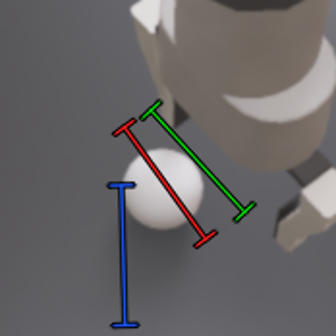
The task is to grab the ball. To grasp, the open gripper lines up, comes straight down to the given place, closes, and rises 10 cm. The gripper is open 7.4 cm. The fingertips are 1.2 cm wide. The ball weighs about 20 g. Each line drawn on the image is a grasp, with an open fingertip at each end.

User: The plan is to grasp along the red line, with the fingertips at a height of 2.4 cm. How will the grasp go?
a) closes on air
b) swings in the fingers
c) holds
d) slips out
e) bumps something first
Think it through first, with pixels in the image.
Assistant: Open fingertips: (124, 127) and (205, 239)
Way in: clear.
The fingers overlap it by 1.6 cm from their tips.
Width at the pads: 3.8 cm
Once gripped, the pads press on it about 10° from head-on.
Weight: about 20 g
Center of mass: (162, 189), 0.2 cm horizontally from the middle of where it's gripped
The pads can hold that.
Answer: c
